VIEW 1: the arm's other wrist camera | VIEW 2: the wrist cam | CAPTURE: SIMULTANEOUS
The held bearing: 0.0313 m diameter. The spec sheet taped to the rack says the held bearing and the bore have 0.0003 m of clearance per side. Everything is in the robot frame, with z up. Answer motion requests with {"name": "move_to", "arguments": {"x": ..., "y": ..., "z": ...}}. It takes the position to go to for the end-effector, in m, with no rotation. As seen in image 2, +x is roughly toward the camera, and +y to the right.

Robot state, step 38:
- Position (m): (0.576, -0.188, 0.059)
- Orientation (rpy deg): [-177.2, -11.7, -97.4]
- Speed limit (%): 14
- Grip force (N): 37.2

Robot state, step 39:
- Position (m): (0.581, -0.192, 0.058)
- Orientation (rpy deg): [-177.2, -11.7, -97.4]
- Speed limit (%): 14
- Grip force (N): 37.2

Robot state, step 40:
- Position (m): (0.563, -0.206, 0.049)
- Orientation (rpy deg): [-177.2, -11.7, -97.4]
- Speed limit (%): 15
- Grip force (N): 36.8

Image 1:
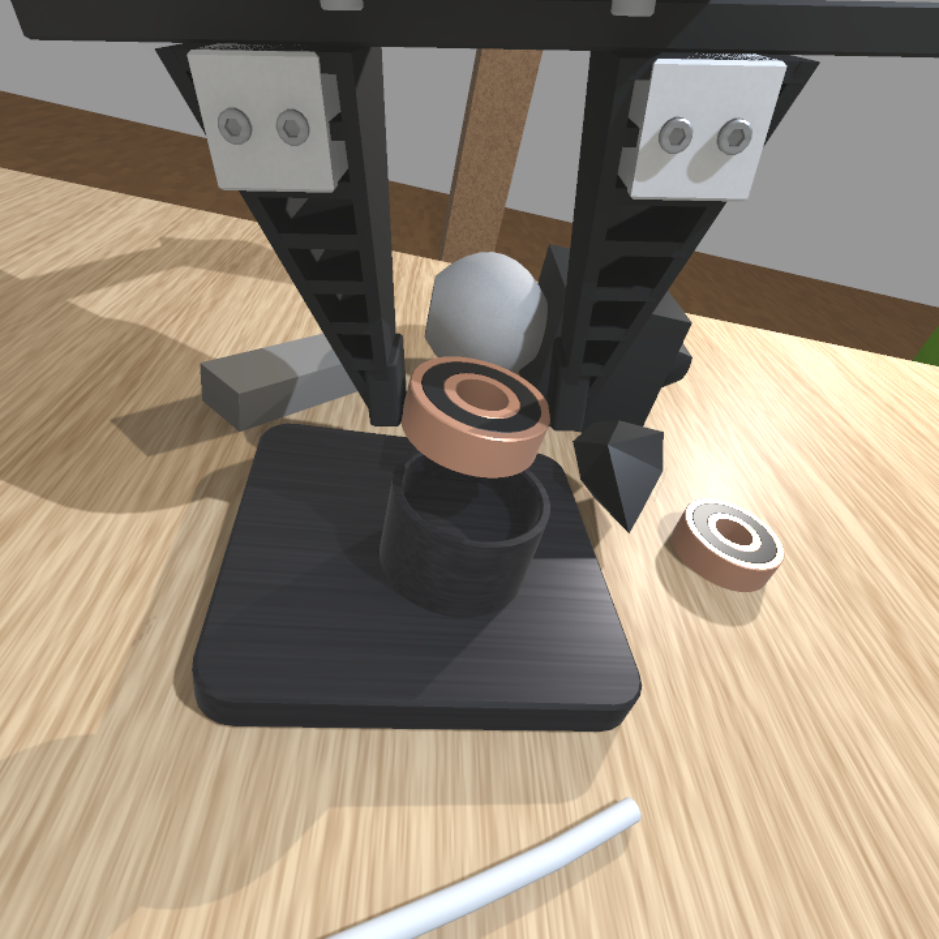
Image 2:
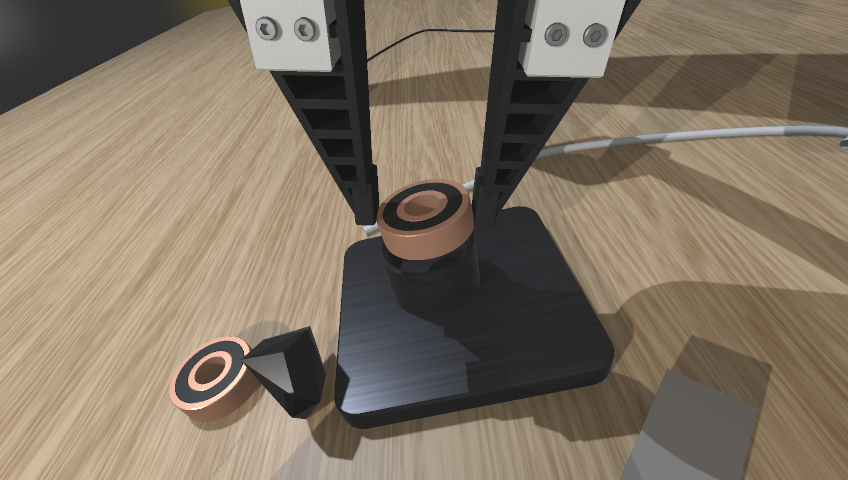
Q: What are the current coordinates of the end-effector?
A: (0.563, -0.206, 0.049)

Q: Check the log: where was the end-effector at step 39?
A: (0.581, -0.192, 0.058)
